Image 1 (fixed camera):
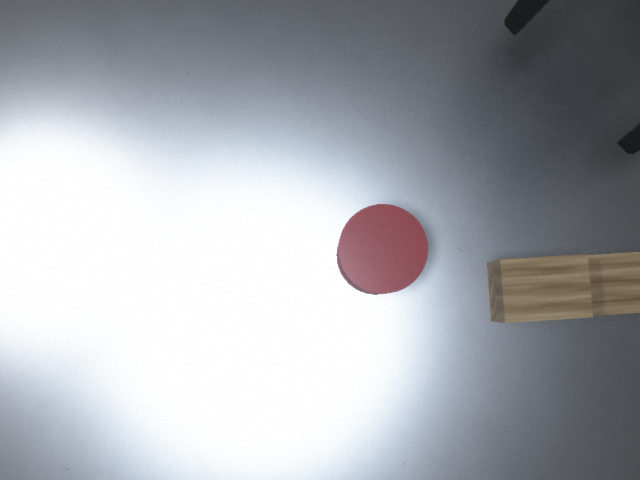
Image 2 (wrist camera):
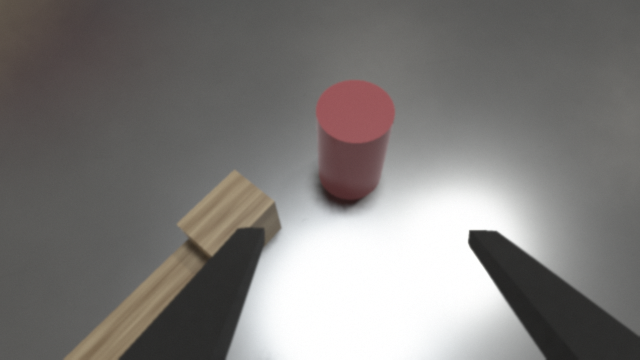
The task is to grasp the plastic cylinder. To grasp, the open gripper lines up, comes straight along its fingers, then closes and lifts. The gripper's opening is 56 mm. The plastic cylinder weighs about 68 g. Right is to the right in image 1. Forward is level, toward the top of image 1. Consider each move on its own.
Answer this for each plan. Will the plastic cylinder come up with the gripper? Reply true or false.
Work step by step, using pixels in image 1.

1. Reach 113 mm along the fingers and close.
Open fingertips: (355, 198) and (438, 287)
Their height above the table: 40 mm
Way in: clear.
The fingers overlap it by 18 mm from their tips.
Width at the pads: 36 mm
Once gripped, the pads press on it about 20° from head-on.
Weight: about 68 g
Center of mass: (379, 252)
The pads can hold that.
Answer: true

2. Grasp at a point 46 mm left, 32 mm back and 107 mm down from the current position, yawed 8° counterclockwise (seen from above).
Open fingertips: (374, 164) and (463, 236)
Their height above the table: 13 mm
Way in: clear.
Between the pads: nothing. They close 17 mm short of it.
Answer: false

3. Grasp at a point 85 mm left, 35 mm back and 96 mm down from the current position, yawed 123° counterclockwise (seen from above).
Open fingertips: (324, 262) and (353, 149)
Their height above the table: 24 mm
Way in: clear.
Between the pads: nothing. They close 3 mm short of it.
Answer: false

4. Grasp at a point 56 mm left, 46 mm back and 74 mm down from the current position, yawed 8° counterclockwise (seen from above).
Open fingertips: (356, 186) and (452, 263)
Their height above the table: 46 mm
Way in: clear.
The fingers overlap it by 8 mm from their tips.
They meet a corner or a slope.
That's too steep for friction to hold.
Answer: false

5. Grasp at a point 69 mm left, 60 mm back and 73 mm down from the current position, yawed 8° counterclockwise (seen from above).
Open fingertips: (326, 216) and (422, 294)
Their height above the table: 47 mm
Way in: clear.
The fingers overlap it by 24 mm from their tips.
Width at the pads: 38 mm
Once gripped, the pads press on it head-on.
Weight: about 68 g
Center of mass: (379, 252)
The pads can hold that.
Answer: true

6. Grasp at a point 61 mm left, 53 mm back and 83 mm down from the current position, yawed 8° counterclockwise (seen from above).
Open fingertips: (344, 203) and (438, 279)
Their height above the table: 37 mm
Way in: clear.
The fingers overlap it by 20 mm from their tips.
Width at the pads: 36 mm
Once gripped, the pads press on it about 20° from head-on.
Weight: about 68 g
Center of mass: (379, 252)
The pads can hold that.
Answer: true
